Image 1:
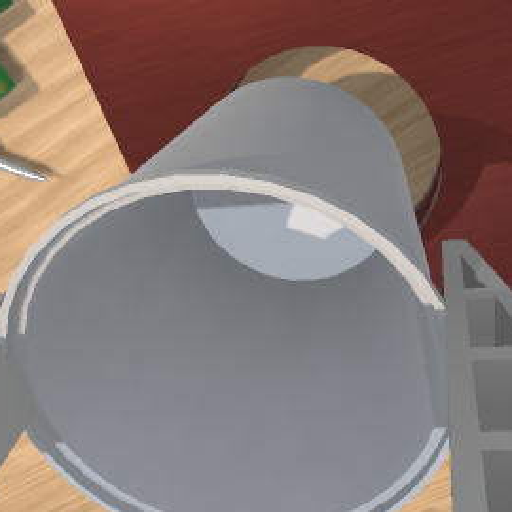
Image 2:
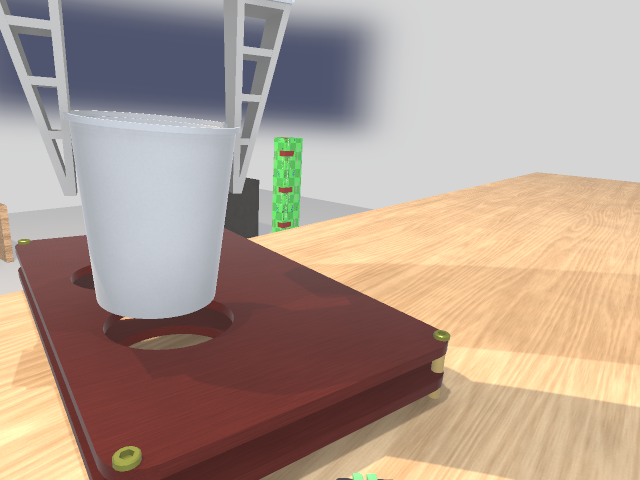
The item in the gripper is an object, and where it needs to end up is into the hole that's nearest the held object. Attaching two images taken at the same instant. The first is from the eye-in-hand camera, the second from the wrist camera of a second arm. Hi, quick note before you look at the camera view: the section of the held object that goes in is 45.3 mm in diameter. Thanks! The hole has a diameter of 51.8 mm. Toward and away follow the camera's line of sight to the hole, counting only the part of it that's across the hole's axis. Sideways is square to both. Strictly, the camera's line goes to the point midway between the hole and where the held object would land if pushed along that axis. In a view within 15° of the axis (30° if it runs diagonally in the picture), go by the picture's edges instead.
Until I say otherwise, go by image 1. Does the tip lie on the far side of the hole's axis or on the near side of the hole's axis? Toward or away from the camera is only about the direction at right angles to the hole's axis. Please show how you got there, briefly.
Image 1: tip at (295, 186), hole at (324, 167)
Image 2: tip at (158, 293), hole at (171, 319)
Let g be the gap along the axis, d the offset away from image 1's camera, and s the offset to the right in image 1
s ≈ -4.1 mm
In image 1 it looks 5.9 mm out along the axis: 0.33 g + 0.94 d + 0.03 s = 5.9
In image 2 it looks 11.0 mm out along the axis: 0.91 g - 0.39 d - 0.15 s = 11.0
Solving: g = 12.3 mm, d = 2.1 mm
Answer: far side
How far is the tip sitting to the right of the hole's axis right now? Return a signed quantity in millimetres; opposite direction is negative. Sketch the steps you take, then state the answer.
Tip at (295, 186), hole at (324, 167)
Gap along the axis ≈ 12.3 mm
Pushed straight in, it lands at (303, 168)
Its miss has a component of 18.9 px left
Scale that way ≈ 4.56 px/mm
Offset = 18.9 / 4.56 = 4.1 mm
Answer: -4.1
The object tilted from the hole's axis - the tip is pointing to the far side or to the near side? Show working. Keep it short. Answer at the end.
If it were straight, the object would be seen about 22° from end-on
It's seen about 24° from end-on
Its rear end leans 24 - 22 = 2° to the far side, so its tip points to the near side
Answer: near side
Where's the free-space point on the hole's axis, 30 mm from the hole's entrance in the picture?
(305, 218)
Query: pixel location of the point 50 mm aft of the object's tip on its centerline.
(256, 314)
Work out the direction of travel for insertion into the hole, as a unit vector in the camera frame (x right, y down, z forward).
[0.07, -0.47, 0.88]
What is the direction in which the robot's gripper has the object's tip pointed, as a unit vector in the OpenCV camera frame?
[0.04, -0.51, 0.86]
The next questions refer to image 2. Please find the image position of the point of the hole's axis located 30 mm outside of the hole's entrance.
(168, 251)
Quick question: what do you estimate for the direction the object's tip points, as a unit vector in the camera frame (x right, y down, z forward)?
[-0.10, 0.95, 0.30]
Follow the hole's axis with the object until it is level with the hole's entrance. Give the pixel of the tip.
(159, 320)
